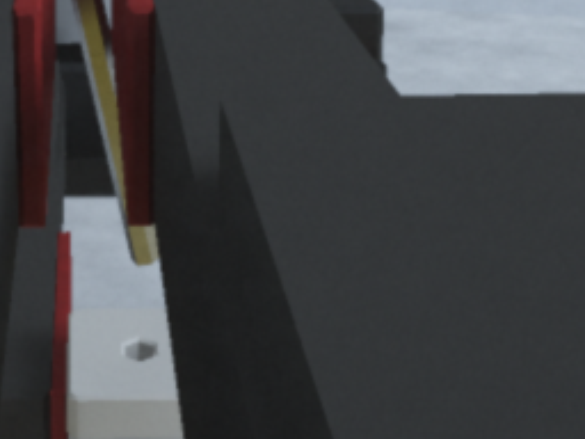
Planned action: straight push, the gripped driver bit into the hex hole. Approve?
Not yet. Swing the gripped driver bit's back end 12 deg right, pivoting on its leading end. Turn it 23 deg clockwise, as seen from its back end. Shift the gripped driver bit 1 mm left and 1 mm to the near side. Then slide it straight in.
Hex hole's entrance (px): (139, 348)
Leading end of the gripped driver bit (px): (146, 259)
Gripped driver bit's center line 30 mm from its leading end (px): (93, 28)
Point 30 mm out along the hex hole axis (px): (139, 120)
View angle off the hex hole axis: 56 deg
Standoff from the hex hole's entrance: 12 mm
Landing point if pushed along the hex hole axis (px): (146, 344)
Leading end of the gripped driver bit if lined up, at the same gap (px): (139, 263)
